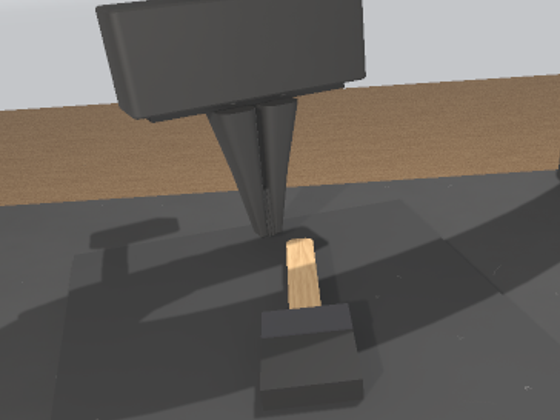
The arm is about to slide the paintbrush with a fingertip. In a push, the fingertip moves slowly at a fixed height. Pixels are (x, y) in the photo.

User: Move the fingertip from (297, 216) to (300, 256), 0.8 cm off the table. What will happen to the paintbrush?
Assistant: It slides along with almost no turn.
